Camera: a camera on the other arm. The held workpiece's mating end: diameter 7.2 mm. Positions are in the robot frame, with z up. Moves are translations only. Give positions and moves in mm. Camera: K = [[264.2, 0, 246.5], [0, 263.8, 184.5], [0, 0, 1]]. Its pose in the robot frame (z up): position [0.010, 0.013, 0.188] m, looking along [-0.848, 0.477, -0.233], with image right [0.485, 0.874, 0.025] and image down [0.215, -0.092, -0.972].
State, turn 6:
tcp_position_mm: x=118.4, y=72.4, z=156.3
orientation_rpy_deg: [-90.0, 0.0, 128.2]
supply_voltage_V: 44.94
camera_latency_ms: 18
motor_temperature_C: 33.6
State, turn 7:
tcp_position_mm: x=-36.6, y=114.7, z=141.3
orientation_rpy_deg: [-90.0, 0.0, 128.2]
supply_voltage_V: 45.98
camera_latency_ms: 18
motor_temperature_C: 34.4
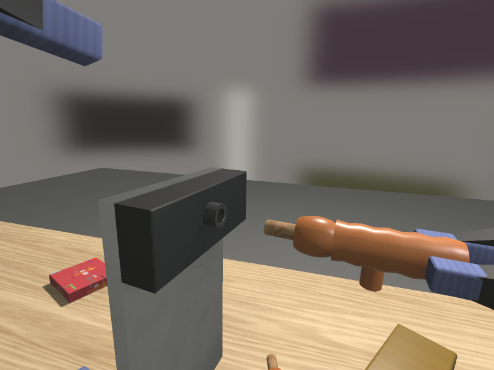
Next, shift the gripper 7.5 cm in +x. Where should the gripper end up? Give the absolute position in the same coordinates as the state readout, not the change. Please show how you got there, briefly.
Now at x=-36.6, y=114.7, z=141.3
Move by x=75.0, y=0.0, z=0.0
x: -36.6 + 75.0 = 38.4
y: 114.7 + 0.0 = 114.7
z: 141.3 + 0.0 = 141.3
Answer: x=38.4, y=114.7, z=141.3

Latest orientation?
[-90.0, 0.0, 128.2]
